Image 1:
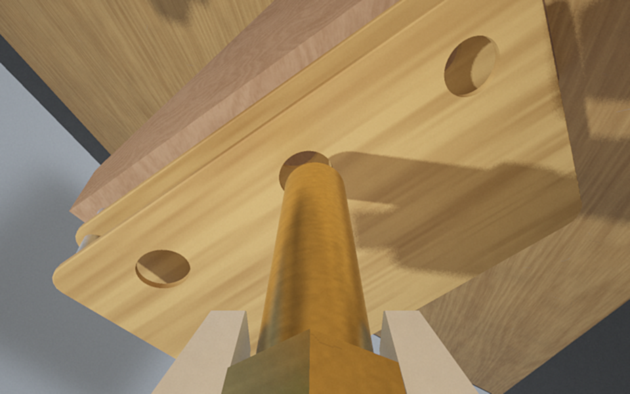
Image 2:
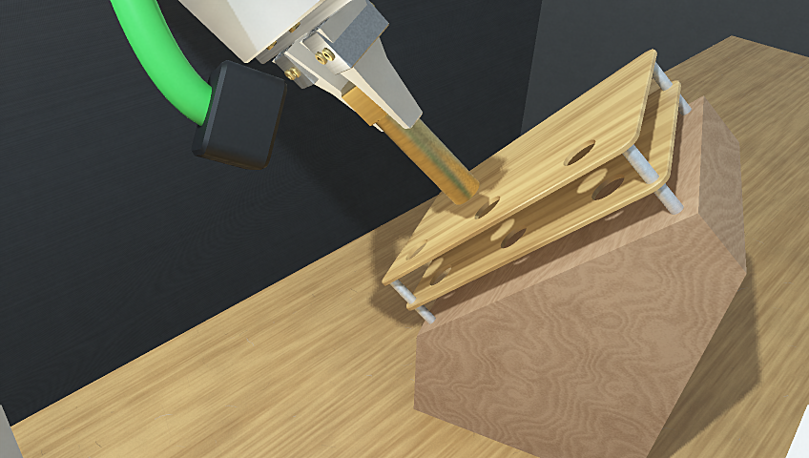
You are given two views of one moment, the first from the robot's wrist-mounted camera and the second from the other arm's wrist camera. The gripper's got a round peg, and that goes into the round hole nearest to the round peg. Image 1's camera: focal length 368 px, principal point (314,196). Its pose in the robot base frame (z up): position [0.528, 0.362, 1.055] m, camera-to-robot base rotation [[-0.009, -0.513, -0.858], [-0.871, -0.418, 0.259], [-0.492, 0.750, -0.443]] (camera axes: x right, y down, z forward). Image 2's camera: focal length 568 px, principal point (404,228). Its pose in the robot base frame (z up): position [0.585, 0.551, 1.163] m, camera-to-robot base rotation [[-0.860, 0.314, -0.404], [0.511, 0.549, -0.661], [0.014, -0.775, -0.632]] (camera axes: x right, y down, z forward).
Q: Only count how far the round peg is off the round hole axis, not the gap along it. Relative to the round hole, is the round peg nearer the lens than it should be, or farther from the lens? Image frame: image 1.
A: Nearer

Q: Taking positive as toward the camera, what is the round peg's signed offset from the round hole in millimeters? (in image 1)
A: +2 mm

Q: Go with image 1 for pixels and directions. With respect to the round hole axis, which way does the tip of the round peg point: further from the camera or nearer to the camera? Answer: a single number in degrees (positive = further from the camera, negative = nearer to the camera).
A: 9

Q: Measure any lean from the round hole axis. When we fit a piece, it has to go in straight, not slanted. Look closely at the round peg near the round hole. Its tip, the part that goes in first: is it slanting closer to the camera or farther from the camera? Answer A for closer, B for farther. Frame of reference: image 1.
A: B

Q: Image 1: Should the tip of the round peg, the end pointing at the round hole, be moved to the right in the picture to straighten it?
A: No

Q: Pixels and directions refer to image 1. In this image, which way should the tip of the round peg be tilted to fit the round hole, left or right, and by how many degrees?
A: Left, 9 degrees
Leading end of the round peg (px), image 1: (314,190)
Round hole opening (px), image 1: (306,176)
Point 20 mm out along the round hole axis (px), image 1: (321,217)
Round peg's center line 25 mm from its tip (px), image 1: (314,248)
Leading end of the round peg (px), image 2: (466,192)
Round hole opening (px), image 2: (487,207)
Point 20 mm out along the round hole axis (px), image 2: (458,175)
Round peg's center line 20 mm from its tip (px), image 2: (438,162)
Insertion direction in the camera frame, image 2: [0.68, 0.71, 0.20]
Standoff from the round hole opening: 12 mm
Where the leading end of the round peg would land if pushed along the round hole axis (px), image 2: (483,211)
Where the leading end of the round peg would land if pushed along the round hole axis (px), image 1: (306,168)
